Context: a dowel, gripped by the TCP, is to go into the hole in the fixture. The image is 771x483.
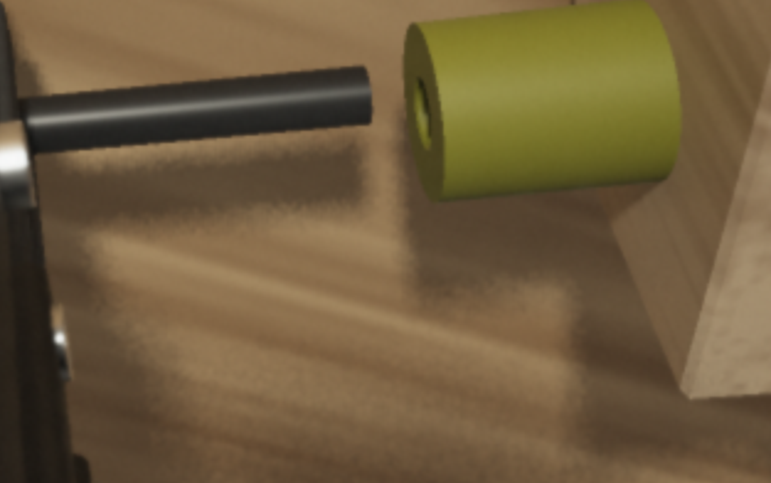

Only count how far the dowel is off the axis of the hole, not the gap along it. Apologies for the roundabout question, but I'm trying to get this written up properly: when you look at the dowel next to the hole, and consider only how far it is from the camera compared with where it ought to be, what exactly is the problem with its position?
It's too far from the camera
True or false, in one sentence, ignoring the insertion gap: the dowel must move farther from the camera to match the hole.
False, it must not move farther from the camera.
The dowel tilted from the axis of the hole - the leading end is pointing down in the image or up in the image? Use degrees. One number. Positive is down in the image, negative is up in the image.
0.8
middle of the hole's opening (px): x=422, y=112
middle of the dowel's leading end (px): x=366, y=94
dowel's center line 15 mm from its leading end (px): x=162, y=113
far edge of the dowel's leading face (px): x=361, y=95
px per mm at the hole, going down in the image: 14.1
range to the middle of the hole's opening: 11.4 cm
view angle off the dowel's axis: 80.4°
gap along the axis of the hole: 3.1 mm
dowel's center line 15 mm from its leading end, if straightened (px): x=162, y=116
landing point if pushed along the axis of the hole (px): x=410, y=90
